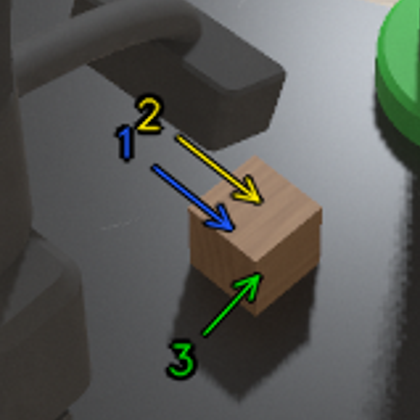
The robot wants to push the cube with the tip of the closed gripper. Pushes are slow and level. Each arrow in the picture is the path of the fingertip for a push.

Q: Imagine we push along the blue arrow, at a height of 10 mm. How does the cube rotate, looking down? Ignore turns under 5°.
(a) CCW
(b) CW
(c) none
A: c
